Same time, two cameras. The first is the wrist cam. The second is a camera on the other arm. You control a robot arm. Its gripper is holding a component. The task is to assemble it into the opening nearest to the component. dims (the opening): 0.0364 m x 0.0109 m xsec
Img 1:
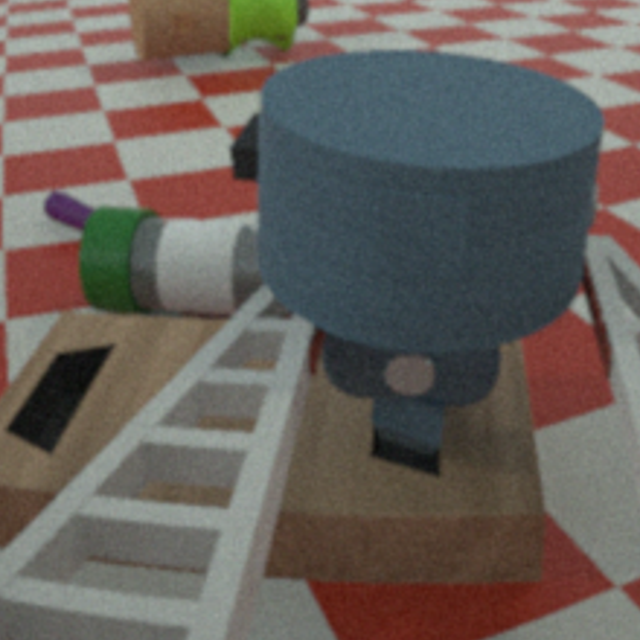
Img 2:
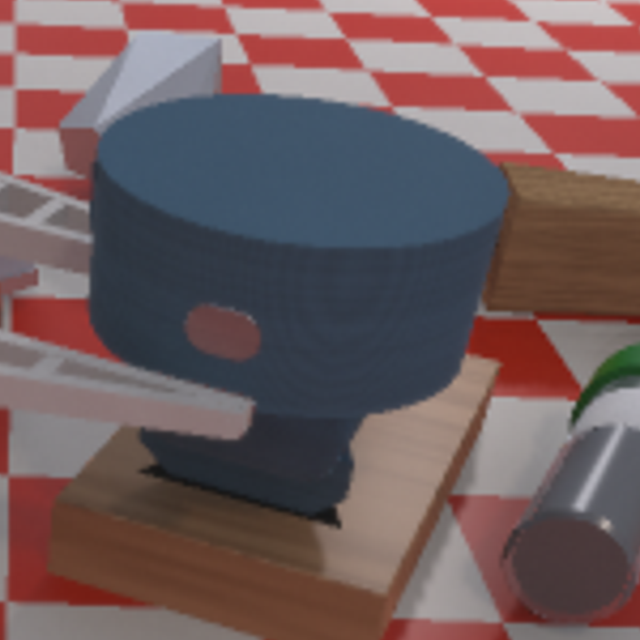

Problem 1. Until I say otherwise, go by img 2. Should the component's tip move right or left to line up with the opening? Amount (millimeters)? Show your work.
Leading end at [246, 482], opening at [246, 485]
Gap along the axis ≈ 0.6 mm
Pushed straight in, it lands at [245, 485]
Its miss has a component of 0.8 px left
Scale that way ≈ 5.98 px/mm
Offset = 0.8 / 5.98 = 0.1 mm
=> 0.1 mm right

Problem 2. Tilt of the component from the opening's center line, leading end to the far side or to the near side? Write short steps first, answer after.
If it were straight, the component would be seen about 61° from end-on
It's seen about 56° from end-on
Its top leans 61 - 56 = 5° to the near side, so its leading end points to the far side
=> Far side
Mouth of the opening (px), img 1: [407, 409]
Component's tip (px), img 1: [407, 407]
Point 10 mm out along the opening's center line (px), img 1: [406, 360]
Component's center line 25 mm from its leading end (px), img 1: [418, 276]
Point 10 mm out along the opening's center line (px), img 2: [256, 432]
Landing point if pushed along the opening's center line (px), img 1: [408, 410]
